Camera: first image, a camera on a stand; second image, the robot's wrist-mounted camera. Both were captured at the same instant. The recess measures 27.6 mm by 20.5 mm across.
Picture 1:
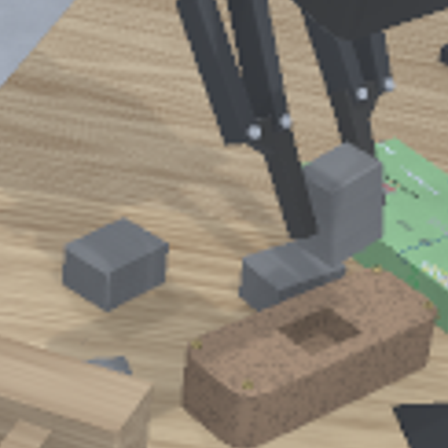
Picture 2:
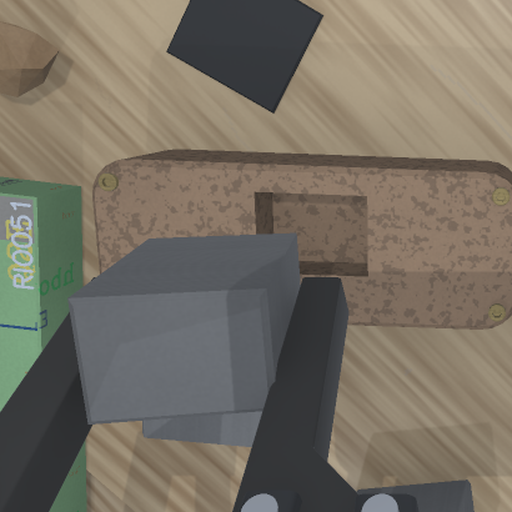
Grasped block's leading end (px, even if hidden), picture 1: [339, 242]
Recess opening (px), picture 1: [319, 330]
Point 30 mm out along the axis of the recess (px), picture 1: [329, 265]
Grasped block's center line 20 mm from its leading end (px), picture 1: [339, 200]
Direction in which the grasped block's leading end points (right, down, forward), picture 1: [0.03, 0.83, 0.56]
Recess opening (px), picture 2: [311, 234]
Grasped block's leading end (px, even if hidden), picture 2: [230, 283]
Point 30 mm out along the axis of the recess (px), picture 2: [270, 267]
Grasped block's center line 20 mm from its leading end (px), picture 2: [204, 319]
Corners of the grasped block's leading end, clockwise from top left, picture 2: [156, 242], [292, 236], [299, 321], [167, 329]
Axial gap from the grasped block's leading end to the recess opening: 37.7 mm
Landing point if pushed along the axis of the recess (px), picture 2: [290, 239]
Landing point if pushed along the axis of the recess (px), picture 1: [327, 324]

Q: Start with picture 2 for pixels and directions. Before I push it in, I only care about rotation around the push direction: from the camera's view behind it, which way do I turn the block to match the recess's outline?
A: Clockwise

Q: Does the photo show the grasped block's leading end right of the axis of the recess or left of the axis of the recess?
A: Left

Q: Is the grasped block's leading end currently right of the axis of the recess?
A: No

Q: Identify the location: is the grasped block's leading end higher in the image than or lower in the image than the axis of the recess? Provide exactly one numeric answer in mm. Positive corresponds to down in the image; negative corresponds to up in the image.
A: +1.1

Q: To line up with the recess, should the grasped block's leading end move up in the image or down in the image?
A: Up

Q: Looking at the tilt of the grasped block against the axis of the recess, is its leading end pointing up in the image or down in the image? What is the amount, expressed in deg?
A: 1 degree up

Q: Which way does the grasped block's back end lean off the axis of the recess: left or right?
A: Right

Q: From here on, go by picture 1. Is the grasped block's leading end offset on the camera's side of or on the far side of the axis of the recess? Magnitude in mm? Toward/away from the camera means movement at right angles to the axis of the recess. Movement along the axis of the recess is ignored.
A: 4.8 mm to the far side

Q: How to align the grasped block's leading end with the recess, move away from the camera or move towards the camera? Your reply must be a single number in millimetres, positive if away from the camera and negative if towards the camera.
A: -4.8

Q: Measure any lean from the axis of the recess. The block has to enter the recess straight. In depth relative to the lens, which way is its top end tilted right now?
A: Toward the lens

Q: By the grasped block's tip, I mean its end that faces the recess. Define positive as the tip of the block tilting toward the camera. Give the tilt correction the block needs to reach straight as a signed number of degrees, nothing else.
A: 7
